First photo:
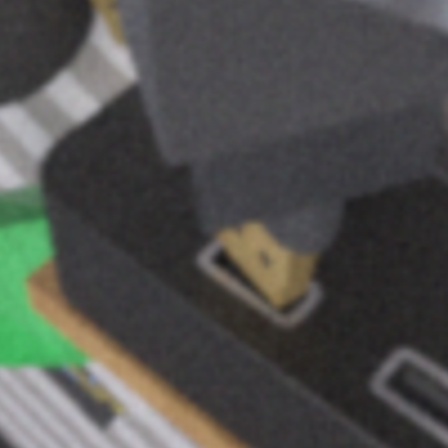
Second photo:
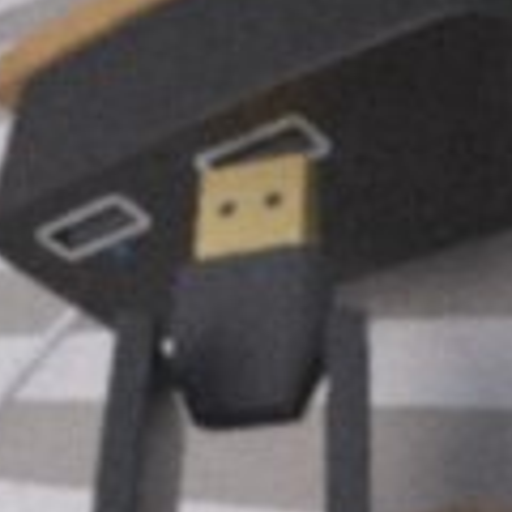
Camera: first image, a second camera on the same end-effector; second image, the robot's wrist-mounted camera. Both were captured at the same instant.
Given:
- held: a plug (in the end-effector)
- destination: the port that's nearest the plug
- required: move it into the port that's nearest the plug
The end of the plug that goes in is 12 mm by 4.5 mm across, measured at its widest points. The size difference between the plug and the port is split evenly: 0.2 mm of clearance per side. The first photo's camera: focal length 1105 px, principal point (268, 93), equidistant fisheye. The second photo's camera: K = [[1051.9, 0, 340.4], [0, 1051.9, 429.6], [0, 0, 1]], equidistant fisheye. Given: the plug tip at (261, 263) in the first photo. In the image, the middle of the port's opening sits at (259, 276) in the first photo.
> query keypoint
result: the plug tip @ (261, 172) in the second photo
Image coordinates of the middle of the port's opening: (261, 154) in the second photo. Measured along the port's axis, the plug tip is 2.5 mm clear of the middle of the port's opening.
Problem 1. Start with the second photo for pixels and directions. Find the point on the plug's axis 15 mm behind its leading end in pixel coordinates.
(253, 291)
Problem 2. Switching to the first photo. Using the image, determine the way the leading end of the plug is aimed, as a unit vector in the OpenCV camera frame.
[-0.11, 0.70, 0.71]
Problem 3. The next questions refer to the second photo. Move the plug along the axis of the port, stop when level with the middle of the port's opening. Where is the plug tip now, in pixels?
(262, 155)
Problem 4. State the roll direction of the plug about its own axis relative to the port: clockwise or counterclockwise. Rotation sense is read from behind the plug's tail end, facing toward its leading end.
clockwise
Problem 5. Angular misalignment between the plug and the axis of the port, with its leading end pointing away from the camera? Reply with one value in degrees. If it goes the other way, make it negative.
-3.9
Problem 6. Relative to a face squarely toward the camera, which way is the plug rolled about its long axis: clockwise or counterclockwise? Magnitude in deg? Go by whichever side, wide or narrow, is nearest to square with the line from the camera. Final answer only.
24.3 degrees counterclockwise
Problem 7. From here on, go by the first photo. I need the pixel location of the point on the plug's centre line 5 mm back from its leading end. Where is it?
(266, 238)
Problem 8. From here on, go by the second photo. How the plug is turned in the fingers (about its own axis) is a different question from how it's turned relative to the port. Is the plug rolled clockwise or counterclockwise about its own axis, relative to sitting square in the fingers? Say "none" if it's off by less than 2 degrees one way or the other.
counterclockwise
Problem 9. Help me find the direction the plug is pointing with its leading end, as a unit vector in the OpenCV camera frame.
[0.02, -0.93, 0.37]
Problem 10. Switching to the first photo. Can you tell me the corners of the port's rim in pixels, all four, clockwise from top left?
(206, 260), (233, 235), (314, 292), (287, 319)
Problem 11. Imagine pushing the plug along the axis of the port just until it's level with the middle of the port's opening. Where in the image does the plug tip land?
(260, 275)
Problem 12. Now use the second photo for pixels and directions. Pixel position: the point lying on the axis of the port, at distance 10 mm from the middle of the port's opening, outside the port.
(256, 226)
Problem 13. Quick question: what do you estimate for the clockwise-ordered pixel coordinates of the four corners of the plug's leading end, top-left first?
(202, 171), (305, 150), (319, 174), (219, 193)
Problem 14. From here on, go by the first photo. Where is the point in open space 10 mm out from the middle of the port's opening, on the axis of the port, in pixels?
(263, 226)
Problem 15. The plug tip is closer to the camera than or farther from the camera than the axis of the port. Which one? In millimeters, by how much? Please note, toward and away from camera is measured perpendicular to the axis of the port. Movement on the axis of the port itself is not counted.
0 mm
